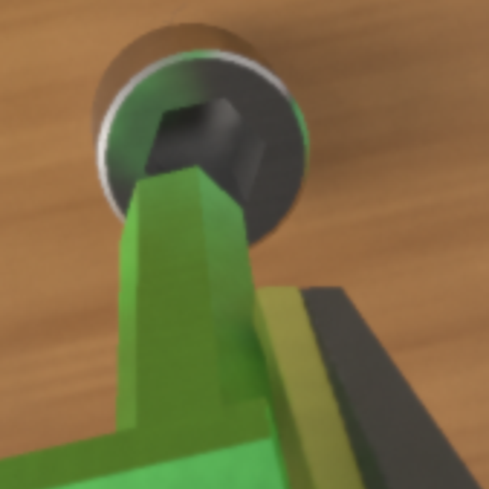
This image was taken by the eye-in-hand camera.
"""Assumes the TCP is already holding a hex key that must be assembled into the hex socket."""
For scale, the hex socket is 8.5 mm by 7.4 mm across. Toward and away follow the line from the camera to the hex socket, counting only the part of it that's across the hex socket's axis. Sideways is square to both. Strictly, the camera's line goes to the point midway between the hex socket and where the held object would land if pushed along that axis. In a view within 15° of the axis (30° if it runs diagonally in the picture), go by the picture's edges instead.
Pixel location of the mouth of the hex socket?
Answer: (204, 157)
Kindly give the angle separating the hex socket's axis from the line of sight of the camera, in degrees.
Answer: 16
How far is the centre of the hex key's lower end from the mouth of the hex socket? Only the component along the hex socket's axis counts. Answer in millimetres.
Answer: 11.5 mm
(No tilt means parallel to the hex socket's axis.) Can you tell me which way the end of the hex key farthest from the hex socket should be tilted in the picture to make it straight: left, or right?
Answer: Right
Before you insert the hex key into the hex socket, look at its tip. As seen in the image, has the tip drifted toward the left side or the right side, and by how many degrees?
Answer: The right side, 5 degrees
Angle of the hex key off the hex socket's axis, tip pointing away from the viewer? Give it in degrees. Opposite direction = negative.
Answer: -1
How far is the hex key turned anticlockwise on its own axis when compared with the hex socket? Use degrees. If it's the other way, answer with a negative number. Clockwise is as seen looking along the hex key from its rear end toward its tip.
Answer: 3
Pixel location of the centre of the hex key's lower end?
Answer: (180, 221)
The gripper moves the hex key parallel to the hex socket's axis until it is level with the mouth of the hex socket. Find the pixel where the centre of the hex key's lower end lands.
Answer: (164, 171)
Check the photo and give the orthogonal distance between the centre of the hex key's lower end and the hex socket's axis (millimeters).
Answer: 2.9
